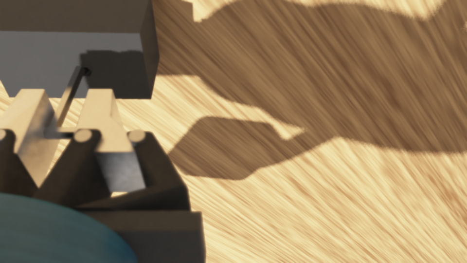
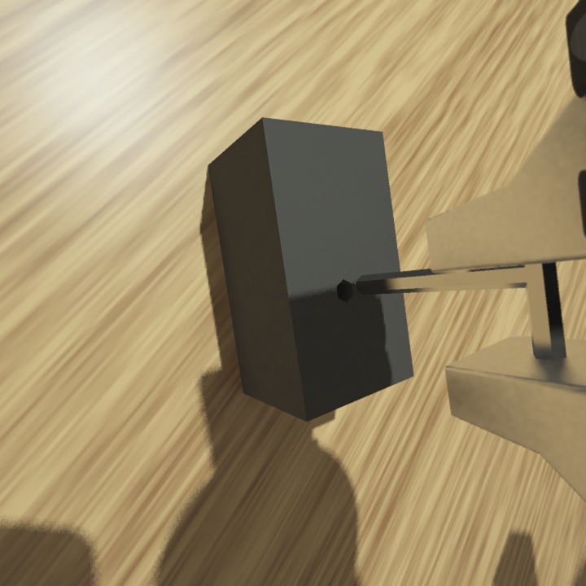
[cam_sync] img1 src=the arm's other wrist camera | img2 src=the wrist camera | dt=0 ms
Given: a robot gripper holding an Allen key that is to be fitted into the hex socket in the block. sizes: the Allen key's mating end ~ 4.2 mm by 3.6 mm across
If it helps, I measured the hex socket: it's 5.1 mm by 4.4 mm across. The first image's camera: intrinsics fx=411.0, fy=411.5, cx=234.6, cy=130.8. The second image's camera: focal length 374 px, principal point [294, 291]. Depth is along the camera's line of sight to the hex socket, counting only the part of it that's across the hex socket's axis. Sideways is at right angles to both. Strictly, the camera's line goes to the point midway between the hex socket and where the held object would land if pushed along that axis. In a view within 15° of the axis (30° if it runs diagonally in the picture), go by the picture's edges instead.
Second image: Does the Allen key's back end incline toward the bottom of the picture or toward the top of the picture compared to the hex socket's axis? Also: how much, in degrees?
0°
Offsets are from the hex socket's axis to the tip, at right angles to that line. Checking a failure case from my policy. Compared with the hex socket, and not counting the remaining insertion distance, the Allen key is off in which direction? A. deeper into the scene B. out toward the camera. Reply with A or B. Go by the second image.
A
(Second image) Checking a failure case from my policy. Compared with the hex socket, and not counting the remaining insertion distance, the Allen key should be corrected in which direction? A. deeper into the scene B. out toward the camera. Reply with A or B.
B
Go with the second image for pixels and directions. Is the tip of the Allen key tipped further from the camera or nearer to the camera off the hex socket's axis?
Nearer
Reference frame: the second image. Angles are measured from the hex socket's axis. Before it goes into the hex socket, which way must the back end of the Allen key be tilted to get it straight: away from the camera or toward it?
The back end must be tilted 2° toward the camera.
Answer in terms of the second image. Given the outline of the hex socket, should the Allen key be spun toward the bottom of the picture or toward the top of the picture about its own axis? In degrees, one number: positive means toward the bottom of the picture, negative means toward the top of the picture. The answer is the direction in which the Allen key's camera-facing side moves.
-1
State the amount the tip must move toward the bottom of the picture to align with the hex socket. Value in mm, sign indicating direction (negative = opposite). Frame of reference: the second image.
1.0
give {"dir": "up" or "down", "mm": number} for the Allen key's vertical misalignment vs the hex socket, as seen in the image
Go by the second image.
{"dir": "up", "mm": 1.0}
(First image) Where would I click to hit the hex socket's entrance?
[85, 71]
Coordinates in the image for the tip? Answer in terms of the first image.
[80, 69]
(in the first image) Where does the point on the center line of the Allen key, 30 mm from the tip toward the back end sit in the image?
[56, 124]
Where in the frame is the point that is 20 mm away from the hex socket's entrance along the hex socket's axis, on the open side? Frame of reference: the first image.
[71, 107]
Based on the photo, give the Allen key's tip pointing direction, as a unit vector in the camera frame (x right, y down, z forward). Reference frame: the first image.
[0.00, -0.71, 0.70]
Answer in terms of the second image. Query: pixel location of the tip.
[361, 285]
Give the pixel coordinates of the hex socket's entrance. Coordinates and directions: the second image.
[345, 290]
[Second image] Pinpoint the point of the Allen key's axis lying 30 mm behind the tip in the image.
[508, 274]
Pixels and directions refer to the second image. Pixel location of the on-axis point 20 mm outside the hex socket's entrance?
[423, 286]
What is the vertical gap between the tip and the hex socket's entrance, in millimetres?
2.2 mm
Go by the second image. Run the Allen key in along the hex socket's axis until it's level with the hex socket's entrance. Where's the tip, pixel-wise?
[354, 285]
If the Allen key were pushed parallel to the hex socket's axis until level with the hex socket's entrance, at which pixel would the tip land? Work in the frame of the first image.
[81, 65]
